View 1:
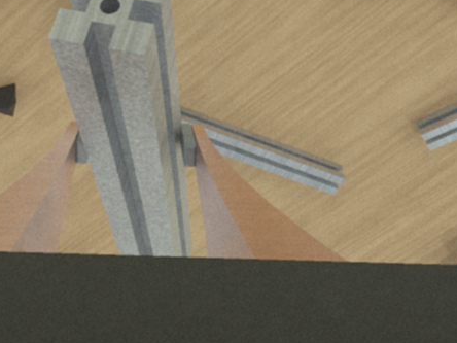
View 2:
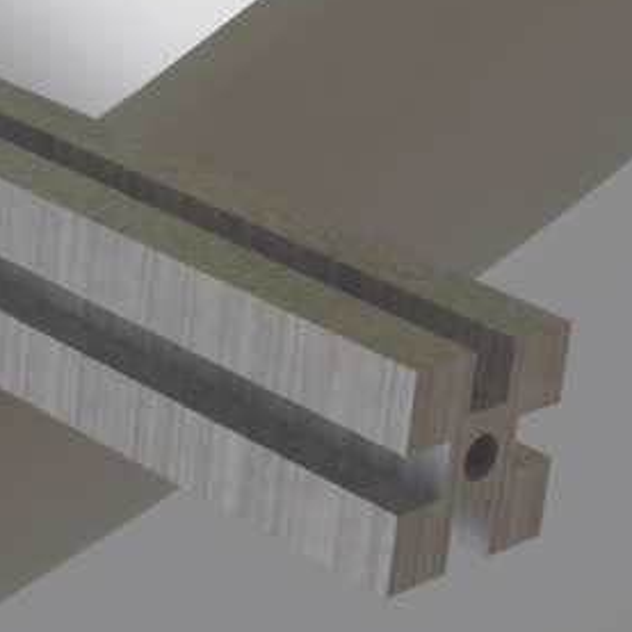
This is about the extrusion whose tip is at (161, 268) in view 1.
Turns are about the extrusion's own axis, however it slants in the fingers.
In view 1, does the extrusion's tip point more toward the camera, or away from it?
Away

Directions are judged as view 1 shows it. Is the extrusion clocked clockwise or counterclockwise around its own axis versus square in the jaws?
Clockwise

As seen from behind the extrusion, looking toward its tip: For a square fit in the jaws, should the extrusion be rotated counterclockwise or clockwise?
Counterclockwise

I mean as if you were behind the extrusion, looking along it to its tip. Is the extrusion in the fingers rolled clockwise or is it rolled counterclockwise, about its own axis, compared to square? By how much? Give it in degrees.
13° clockwise
